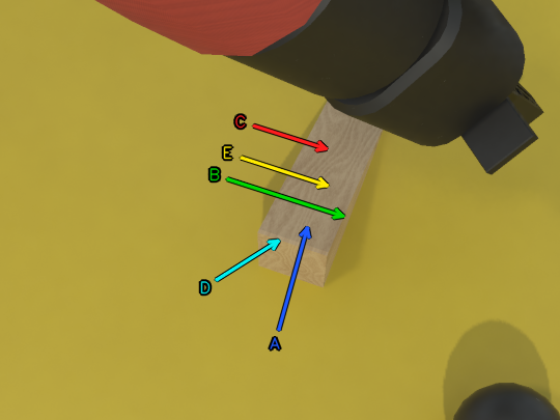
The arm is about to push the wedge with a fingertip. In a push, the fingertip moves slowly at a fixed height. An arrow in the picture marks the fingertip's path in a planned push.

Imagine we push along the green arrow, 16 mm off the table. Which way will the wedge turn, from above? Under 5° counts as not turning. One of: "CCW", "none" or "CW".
CCW
